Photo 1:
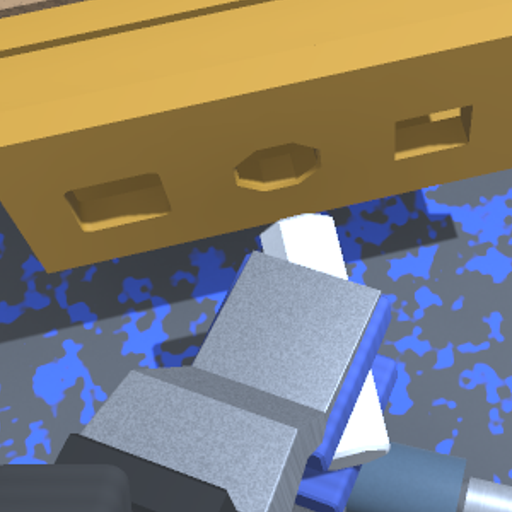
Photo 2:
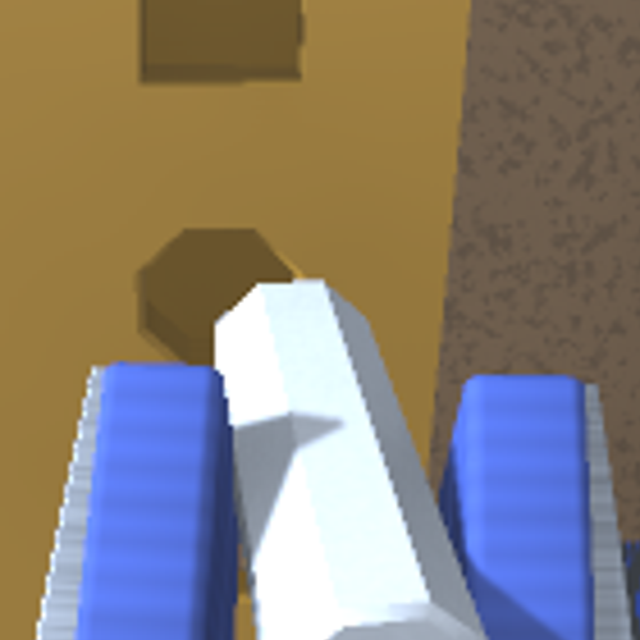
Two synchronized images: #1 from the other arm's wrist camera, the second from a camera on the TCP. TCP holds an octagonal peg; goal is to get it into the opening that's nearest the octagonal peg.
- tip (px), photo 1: [296, 227]
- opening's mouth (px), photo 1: [278, 167]
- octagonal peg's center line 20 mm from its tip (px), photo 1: [322, 335]
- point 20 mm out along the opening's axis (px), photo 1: [302, 271]
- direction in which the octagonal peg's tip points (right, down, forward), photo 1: [-0.24, -0.91, 0.34]
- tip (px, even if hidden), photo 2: [289, 345]
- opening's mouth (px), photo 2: [219, 304]
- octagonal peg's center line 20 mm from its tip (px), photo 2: [325, 482]
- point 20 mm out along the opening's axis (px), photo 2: [218, 424]
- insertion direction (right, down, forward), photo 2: [-0.07, -0.45, 0.89]
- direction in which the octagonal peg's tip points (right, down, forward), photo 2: [-0.15, -0.45, 0.88]
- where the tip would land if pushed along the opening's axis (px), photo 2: [285, 296]
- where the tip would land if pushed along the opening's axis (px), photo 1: [285, 182]

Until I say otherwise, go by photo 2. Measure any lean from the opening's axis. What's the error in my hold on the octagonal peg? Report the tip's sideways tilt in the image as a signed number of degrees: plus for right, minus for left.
-4.7°

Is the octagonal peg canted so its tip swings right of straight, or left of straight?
Left

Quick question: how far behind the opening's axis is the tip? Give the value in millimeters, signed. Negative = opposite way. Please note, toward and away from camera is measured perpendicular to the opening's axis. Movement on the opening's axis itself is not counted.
-1

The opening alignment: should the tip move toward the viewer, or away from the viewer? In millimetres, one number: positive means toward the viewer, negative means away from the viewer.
-1

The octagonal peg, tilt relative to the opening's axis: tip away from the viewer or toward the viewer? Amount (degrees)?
0.2° toward

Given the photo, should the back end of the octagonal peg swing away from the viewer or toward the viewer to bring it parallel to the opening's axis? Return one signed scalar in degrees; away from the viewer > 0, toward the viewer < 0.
-0.2

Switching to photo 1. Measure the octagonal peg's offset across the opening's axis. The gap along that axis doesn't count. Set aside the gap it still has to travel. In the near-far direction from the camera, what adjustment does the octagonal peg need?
Move it nearer the camera.
